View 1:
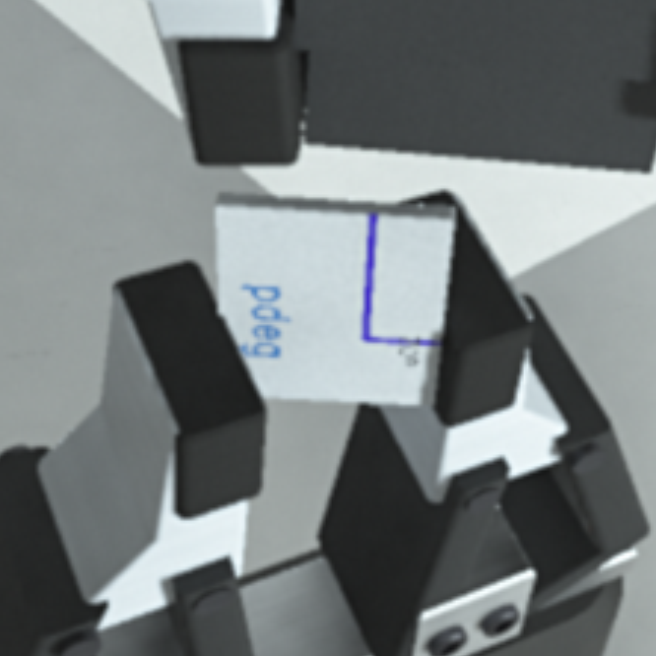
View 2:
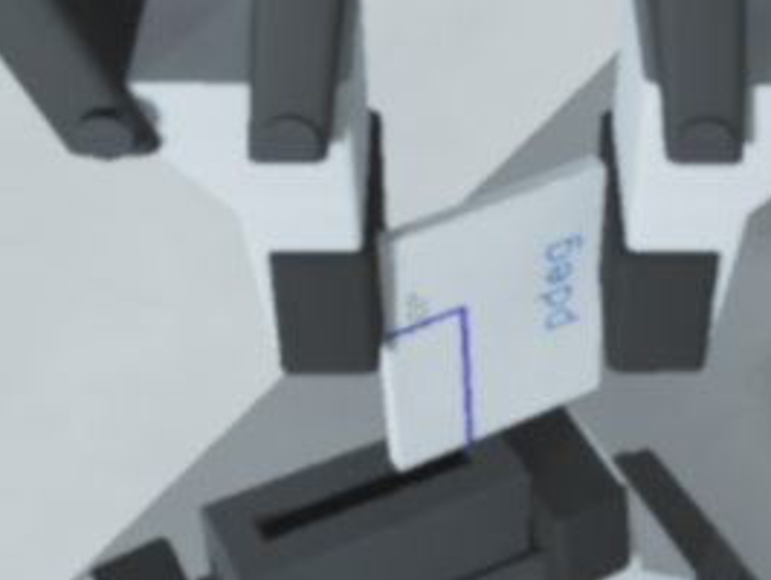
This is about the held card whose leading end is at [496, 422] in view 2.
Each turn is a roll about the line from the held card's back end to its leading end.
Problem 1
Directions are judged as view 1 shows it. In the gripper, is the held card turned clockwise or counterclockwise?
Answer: Clockwise
